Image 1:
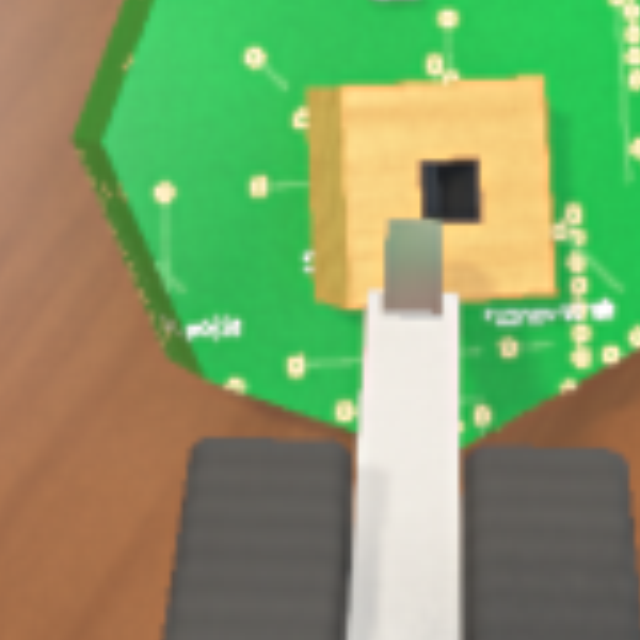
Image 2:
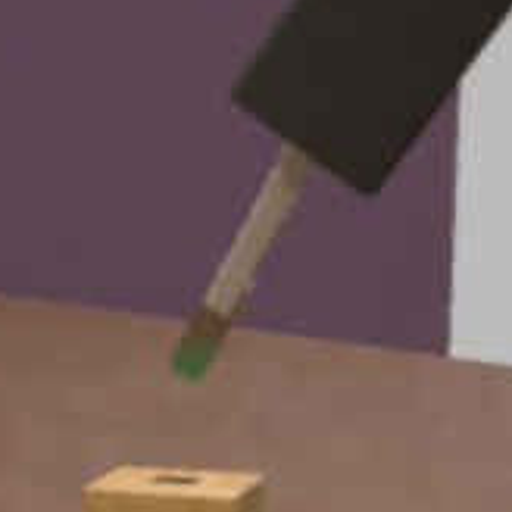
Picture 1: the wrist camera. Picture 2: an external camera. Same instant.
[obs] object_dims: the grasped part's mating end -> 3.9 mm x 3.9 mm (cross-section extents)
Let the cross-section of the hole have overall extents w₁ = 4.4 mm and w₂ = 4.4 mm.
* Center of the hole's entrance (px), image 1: (450, 191)
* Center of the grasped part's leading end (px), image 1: (414, 232)
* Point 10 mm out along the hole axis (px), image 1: (494, 196)
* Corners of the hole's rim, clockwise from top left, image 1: (421, 163), (477, 159), (480, 219), (424, 223)
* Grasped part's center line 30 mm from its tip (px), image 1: (407, 513)
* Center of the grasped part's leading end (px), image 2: (184, 375)
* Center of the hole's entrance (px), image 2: (176, 480)
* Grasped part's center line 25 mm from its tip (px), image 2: (286, 182)
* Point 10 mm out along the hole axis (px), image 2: (178, 387)
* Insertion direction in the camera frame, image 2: [-0.04, 0.99, 0.10]
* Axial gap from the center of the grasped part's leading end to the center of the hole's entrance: 12.1 mm
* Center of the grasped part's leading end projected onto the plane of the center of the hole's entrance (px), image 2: (180, 489)
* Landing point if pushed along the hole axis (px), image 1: (366, 223)
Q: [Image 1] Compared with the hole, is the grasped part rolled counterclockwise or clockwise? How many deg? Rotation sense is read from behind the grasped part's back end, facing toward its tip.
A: 0°
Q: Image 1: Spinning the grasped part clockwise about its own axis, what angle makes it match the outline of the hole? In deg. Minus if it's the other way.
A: 0
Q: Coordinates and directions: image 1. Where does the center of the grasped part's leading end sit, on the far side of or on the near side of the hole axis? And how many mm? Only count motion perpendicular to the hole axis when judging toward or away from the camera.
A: Near side, 6.3 mm
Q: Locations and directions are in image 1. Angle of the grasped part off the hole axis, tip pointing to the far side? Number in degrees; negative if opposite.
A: 14
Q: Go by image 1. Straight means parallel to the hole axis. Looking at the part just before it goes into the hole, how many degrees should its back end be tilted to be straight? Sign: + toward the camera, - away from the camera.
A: -14°
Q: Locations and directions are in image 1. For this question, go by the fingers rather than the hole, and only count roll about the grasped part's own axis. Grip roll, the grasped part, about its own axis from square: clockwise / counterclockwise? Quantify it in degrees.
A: 0°
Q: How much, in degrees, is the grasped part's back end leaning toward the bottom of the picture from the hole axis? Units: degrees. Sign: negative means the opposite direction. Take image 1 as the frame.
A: 30
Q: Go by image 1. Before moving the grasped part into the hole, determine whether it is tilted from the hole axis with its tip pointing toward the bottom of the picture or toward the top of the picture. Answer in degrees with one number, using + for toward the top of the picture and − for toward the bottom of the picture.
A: 30
